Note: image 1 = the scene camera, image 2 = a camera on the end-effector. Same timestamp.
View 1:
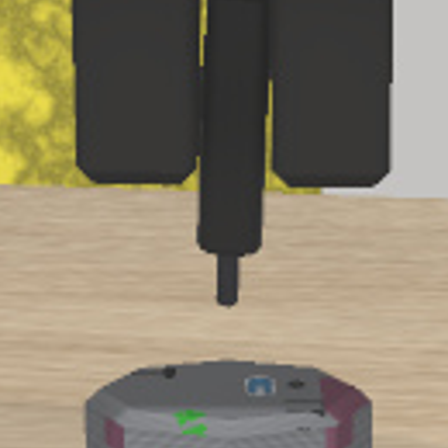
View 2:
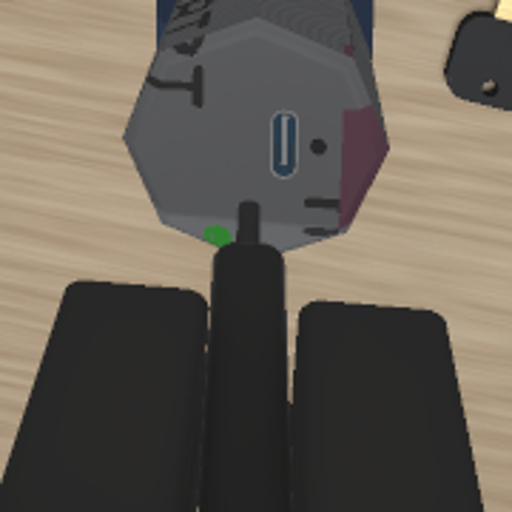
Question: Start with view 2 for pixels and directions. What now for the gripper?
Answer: Swing the gripped part's rear end 3° left and 13° to the near side, pivoting on its leading end. Twist it 2° counterclockwise, as seen from its rear end. Move the gripped part 3.7 mm right and 3.3 mm to the near side. Then push it straight in.

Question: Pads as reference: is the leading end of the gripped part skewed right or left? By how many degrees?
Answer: Left, 3°
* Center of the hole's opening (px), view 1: x=260, y=386
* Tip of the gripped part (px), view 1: x=227, y=292
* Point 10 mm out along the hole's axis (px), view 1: x=259, y=302
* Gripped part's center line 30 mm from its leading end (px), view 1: x=237, y=40
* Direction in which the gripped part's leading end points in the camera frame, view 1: [-0.09, 0.86, 0.51]
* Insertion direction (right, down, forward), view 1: [-0.02, 0.95, 0.31]
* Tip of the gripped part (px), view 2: x=248, y=226
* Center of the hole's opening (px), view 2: x=284, y=144
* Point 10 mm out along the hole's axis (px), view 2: x=283, y=191
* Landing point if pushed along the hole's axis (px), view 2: x=253, y=166
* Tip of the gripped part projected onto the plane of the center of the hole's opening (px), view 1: x=228, y=392

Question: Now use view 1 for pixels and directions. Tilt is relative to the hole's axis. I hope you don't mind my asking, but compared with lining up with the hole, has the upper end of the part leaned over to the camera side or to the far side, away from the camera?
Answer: Camera side
